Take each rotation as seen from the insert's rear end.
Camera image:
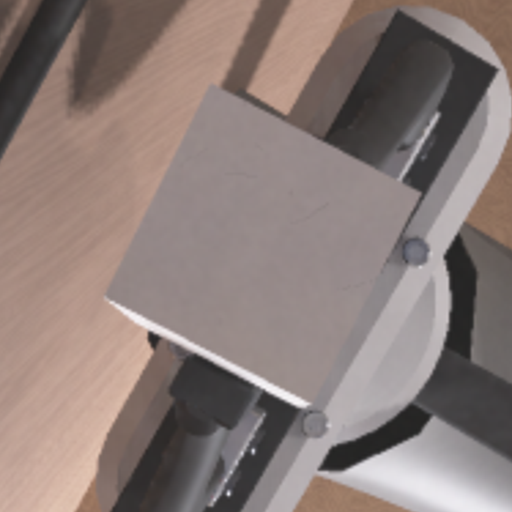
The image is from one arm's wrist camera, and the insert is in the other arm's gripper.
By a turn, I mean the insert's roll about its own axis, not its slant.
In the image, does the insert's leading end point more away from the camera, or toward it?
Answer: Toward
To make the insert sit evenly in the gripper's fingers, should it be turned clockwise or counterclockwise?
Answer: Counterclockwise
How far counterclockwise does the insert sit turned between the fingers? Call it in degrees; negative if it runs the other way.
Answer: -3
